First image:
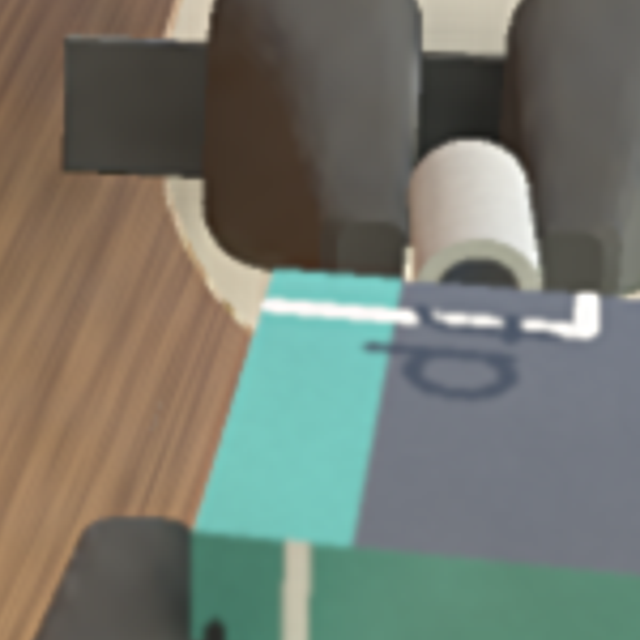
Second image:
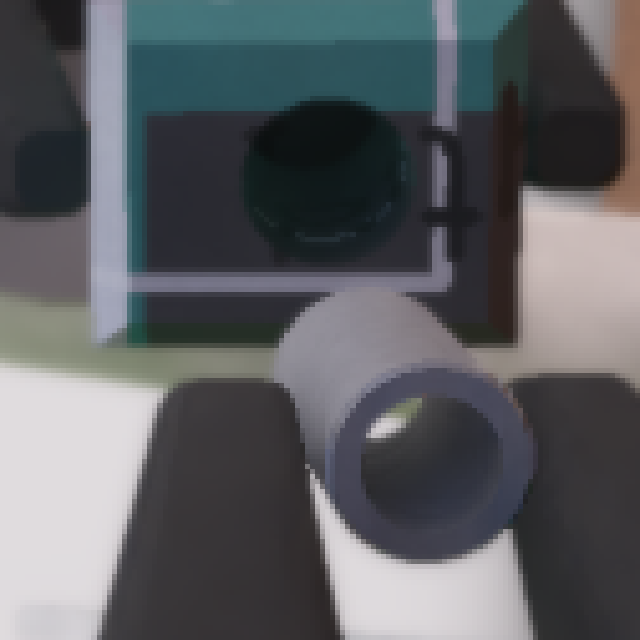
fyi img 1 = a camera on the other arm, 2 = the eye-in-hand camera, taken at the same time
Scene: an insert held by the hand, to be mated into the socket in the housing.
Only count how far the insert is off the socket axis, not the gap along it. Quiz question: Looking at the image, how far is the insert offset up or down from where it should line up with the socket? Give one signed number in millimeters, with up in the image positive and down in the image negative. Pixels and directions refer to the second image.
-4.2 mm
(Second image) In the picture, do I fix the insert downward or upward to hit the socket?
Fix it upward in the picture.
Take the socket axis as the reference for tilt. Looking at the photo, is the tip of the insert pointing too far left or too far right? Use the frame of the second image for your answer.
It's pointing too far left.
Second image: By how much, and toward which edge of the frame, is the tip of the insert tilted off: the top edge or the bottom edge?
4° toward the bottom edge
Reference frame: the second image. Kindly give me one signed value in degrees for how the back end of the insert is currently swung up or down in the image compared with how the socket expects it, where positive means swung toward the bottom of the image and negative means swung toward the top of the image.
-4°
